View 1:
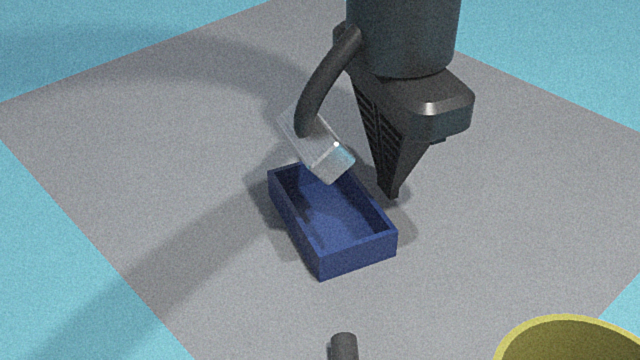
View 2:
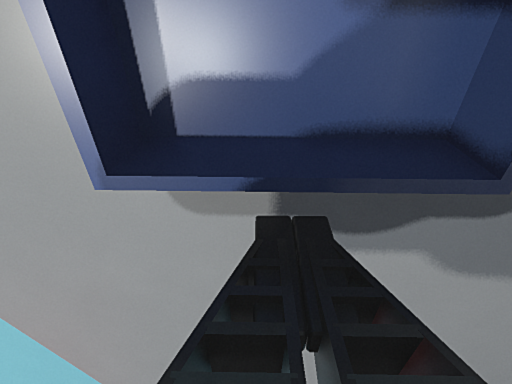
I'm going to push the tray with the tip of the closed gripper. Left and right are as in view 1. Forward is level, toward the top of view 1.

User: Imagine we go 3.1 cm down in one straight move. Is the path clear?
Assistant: No.
